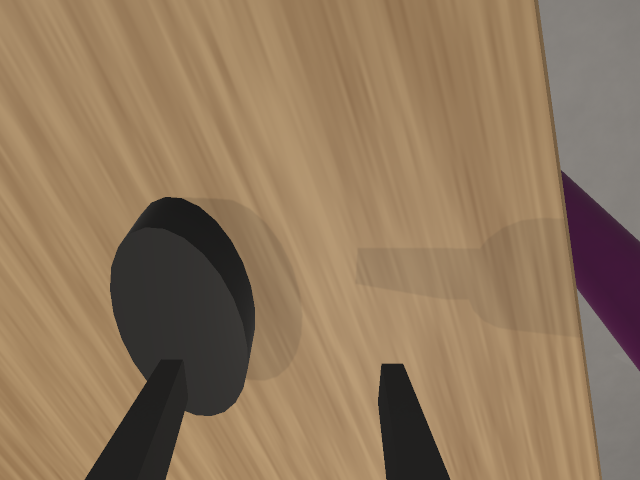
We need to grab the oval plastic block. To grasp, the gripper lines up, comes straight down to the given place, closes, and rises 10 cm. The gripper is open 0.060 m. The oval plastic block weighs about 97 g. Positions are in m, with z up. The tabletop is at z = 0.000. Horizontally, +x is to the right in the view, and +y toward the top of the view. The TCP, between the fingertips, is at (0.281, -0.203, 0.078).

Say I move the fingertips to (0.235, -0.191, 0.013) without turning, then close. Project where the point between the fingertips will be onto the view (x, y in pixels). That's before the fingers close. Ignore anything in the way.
(179, 245)

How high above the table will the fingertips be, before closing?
0.013 m

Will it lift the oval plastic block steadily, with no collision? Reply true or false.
true

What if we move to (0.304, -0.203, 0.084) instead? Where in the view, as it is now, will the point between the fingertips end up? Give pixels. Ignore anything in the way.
(358, 396)

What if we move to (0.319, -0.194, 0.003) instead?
(383, 241)

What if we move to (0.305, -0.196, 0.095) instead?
(364, 404)

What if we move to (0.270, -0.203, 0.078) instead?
(245, 378)
